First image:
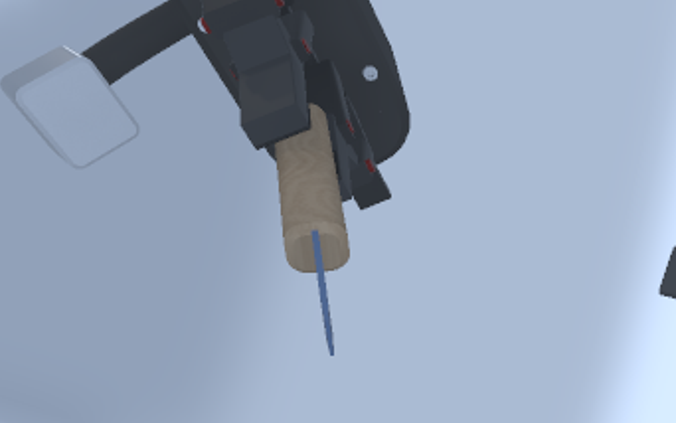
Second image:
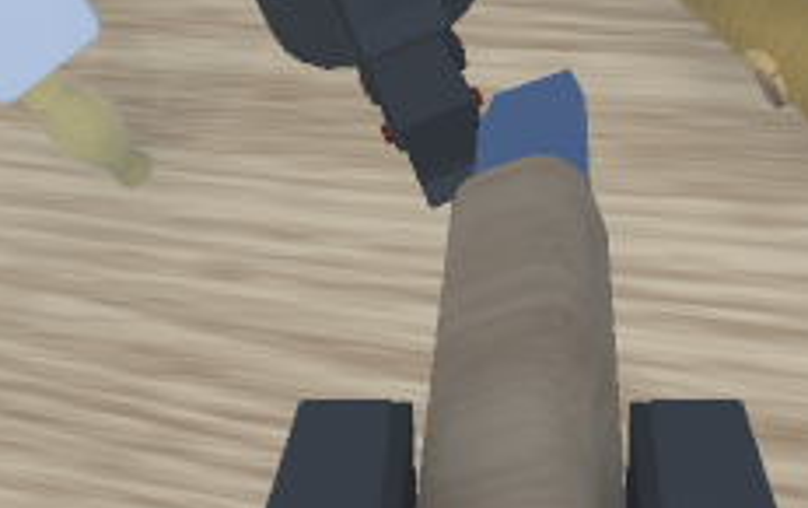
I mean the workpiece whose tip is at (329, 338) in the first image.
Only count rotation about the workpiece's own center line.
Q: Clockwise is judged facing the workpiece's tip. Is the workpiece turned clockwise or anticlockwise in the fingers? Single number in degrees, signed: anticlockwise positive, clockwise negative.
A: -21
